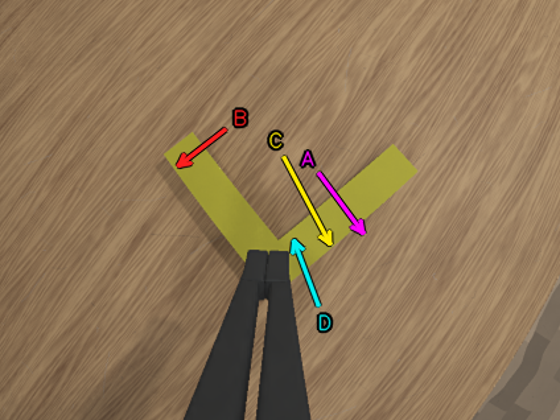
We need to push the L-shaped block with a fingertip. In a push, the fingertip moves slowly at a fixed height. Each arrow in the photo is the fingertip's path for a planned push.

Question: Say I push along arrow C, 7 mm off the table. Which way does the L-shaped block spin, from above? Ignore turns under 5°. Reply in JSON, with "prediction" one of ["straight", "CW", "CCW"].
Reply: {"prediction": "CW"}

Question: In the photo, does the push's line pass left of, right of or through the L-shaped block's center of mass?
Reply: Right of it

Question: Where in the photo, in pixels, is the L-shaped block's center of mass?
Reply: (285, 211)

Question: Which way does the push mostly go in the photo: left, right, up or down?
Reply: down

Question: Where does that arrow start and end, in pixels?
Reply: From (284, 157) to (329, 243)
